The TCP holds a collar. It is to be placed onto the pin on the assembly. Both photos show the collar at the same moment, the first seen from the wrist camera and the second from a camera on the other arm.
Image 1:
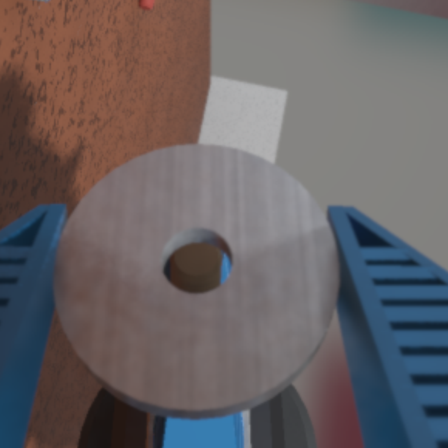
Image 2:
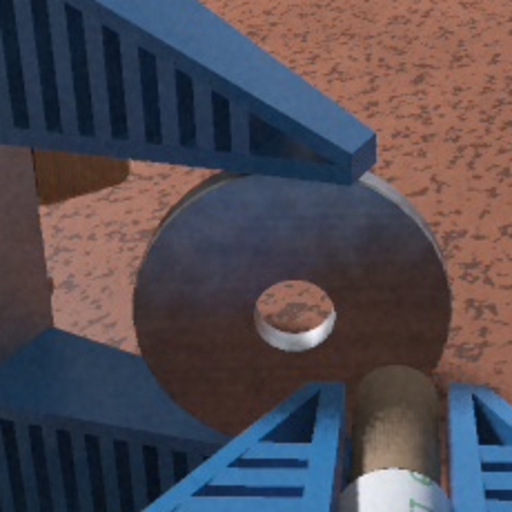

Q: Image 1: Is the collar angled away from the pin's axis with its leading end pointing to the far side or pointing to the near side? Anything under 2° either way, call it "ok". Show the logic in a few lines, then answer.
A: If it were straight, the collar would be seen about 30° from end-on
It's seen about 26° from end-on
Its back end leans 30 - 26 = 4° to the near side, so its leading end points to the far side
So: Far side
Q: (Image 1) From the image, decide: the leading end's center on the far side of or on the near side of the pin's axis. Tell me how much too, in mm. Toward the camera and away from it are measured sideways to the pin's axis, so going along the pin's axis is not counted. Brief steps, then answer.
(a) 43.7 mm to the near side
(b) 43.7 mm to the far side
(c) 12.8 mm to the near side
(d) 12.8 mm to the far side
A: Image 1: leading end at [197, 273], pin at [196, 255]
Image 2: leading end at [294, 316], pin at [395, 396]
Let g be the gap along the axis, d the offset away from image 1's camera, and s the offset to the right in image 1
s ≈ 0.2 mm
In image 1 it looks -2.5 mm out along the axis: 0.52 g + 0.85 d = -2.5
In image 2 it looks -12.8 mm across the axis (right is positive): 1.0 d = -12.8
Solving: g = 16.1 mm, d = -12.8 mm
So: c
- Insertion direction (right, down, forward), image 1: [-0.03, 0.71, 0.70]
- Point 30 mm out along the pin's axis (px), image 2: [398, 267]
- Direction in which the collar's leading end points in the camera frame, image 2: [0.08, 0.37, -0.93]
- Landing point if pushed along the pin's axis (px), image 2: [279, 392]
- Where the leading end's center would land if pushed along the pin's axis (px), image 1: [196, 326]
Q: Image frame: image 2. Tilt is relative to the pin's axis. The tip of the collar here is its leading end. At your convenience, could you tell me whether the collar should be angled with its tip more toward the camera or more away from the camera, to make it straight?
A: Away
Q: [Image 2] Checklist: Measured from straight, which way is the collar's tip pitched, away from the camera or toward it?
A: The tip is pitched 2° toward the camera.
